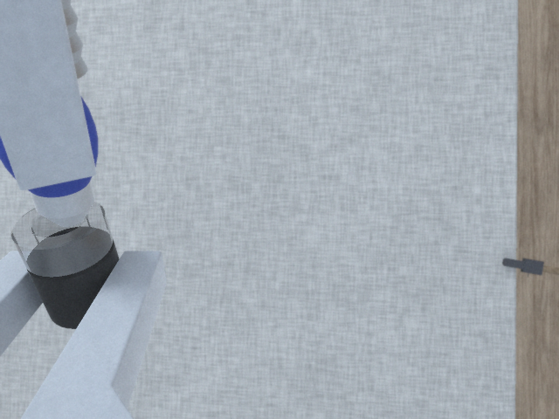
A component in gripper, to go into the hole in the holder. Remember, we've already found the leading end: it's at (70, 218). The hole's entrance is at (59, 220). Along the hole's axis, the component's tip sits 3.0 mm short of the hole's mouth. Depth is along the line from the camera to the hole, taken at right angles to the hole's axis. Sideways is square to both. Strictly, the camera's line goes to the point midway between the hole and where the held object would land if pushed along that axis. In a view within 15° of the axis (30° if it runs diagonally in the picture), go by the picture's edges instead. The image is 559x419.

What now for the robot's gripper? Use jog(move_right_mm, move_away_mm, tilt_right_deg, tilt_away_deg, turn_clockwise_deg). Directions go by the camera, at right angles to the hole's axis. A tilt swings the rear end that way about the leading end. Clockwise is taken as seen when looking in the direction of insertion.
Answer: jog(-2.0, 5.6, -3, 3, 0)
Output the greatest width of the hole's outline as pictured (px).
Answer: 57
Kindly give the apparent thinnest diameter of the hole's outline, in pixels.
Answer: 26
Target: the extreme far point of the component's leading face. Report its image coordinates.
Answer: (67, 211)
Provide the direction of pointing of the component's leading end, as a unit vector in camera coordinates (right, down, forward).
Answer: [-0.08, 0.81, 0.59]
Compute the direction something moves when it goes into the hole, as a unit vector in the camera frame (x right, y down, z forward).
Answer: [0.00, 0.82, 0.57]
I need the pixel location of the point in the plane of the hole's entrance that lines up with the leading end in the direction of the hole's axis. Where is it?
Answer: (75, 231)
